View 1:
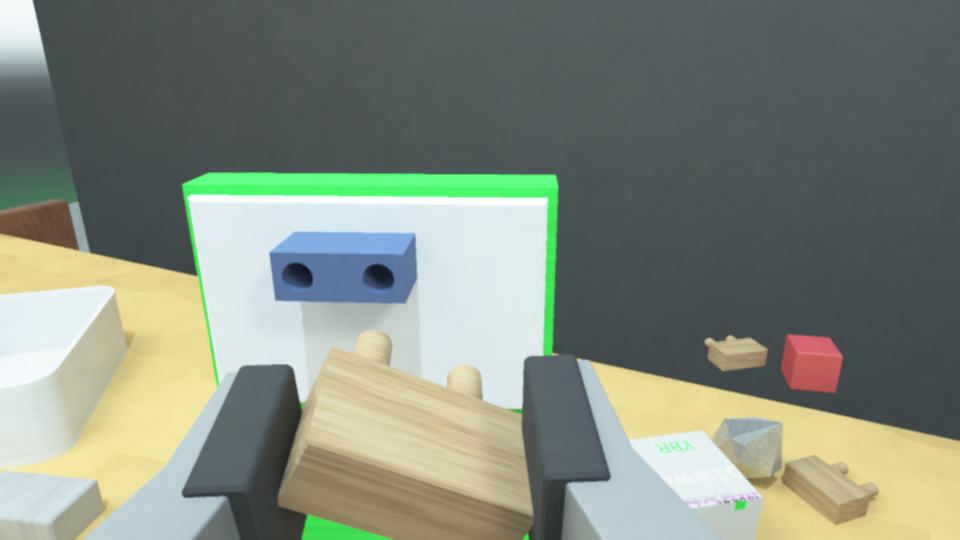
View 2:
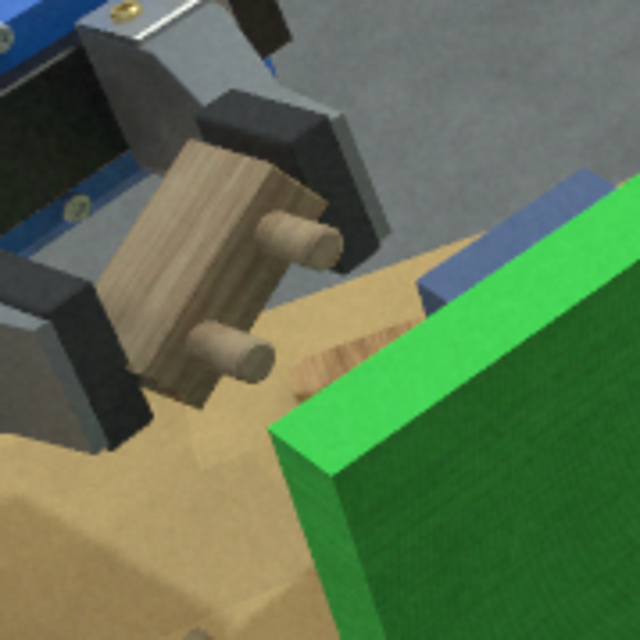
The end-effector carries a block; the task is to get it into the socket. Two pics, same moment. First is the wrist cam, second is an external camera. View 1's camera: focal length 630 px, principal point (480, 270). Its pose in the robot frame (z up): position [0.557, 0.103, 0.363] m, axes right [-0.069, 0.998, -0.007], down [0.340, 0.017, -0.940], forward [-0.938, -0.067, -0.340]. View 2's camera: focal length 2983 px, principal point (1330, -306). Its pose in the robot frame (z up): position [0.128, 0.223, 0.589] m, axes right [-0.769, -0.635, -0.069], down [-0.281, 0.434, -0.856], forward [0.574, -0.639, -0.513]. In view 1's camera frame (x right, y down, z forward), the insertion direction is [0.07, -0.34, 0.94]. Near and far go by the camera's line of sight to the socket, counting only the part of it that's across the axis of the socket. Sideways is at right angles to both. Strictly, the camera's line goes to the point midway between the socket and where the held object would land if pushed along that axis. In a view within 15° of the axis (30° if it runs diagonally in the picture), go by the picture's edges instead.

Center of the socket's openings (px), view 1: (337, 278)
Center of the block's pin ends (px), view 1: (420, 359)
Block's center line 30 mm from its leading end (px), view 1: (411, 491)
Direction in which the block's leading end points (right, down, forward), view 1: [-0.04, -0.48, 0.87]
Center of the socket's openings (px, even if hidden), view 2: (509, 253)
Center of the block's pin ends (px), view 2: (293, 305)
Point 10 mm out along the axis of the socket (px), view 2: (466, 225)
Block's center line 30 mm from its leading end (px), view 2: (167, 262)
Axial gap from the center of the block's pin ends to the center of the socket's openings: 23.8 mm
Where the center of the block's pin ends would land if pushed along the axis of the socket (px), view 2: (392, 375)
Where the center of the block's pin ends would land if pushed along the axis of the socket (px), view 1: (437, 307)
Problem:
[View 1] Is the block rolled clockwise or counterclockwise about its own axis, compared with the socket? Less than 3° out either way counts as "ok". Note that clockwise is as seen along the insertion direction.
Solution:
Clockwise
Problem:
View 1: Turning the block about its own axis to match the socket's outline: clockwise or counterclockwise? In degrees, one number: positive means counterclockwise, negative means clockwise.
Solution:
+28
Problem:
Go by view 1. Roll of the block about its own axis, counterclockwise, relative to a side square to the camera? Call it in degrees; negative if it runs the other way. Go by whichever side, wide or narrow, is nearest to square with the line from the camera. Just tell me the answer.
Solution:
-21
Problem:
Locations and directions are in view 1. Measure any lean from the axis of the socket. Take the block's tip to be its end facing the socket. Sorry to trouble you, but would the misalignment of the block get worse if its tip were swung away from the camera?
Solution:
No
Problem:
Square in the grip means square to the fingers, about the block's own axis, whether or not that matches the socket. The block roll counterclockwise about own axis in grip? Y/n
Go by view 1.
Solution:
No
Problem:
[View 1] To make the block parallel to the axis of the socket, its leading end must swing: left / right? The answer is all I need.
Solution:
Right
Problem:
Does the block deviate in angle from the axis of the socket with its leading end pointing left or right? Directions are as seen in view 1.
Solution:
Left
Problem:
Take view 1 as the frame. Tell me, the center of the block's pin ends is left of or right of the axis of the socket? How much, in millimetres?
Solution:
Right, 21.8 mm
